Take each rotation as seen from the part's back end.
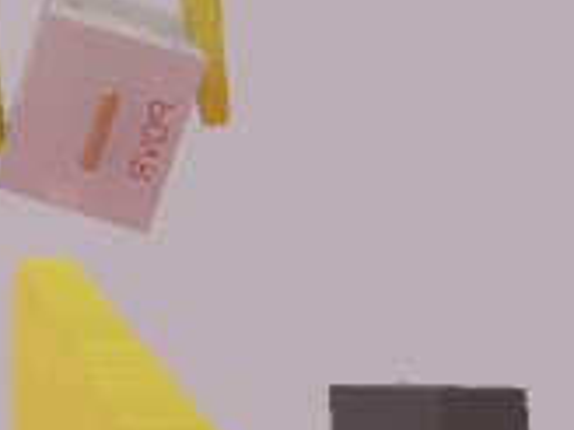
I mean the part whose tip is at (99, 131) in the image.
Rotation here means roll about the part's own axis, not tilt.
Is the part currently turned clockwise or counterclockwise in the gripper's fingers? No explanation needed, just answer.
Counterclockwise
